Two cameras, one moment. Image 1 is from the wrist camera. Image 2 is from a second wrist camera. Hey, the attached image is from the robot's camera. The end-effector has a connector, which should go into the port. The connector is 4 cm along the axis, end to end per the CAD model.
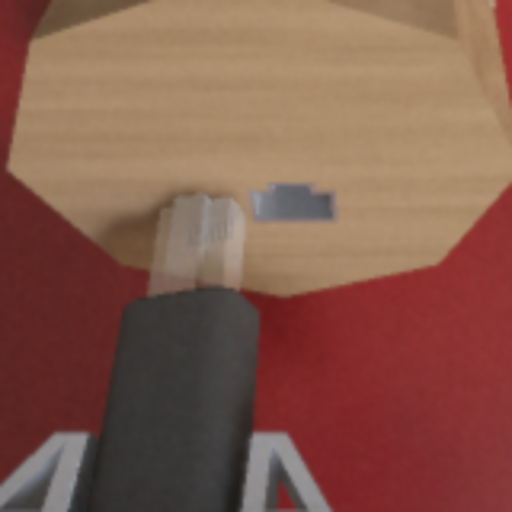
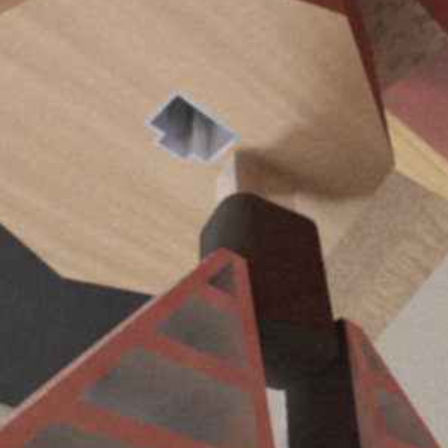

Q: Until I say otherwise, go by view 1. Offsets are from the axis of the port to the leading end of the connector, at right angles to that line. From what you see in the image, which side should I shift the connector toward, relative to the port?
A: The right
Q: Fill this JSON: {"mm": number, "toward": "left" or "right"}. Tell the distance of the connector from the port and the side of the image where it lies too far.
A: {"mm": 14.1, "toward": "left"}
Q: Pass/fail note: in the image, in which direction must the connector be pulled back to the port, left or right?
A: Right
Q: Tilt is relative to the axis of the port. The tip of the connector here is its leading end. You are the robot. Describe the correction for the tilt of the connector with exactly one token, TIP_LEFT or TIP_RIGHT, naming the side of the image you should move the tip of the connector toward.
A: TIP_RIGHT
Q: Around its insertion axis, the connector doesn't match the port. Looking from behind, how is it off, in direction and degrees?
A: Counter-clockwise by 14°
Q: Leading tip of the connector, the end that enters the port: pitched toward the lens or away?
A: Toward the lens
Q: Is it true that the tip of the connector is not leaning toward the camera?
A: No
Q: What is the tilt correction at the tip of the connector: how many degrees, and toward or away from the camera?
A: 5° away from the camera
